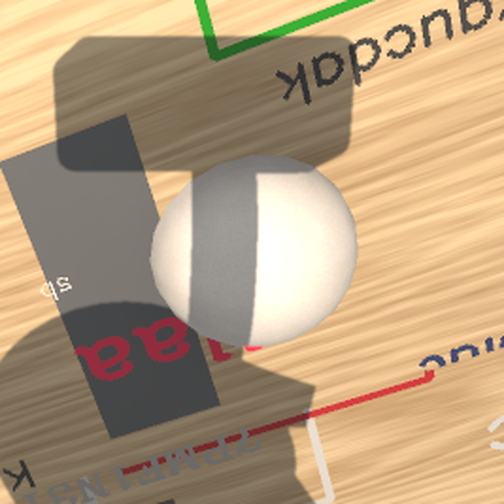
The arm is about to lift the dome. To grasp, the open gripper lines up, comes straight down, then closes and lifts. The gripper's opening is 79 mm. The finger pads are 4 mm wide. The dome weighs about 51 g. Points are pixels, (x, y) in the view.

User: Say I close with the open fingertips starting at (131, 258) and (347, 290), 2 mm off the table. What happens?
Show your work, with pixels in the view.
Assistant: Way in: clear.
The fingers overlap it by 32 mm from their tips.
Width at the pads: 65 mm
Once gripped, the pads press on it about 10° from head-on.
Weight: about 51 g
Center of mass: (261, 265), 9 mm horizontally from the middle of where it's gripped
The pads can hold that.
Answer: It's held firmly, and lifts cleanly.
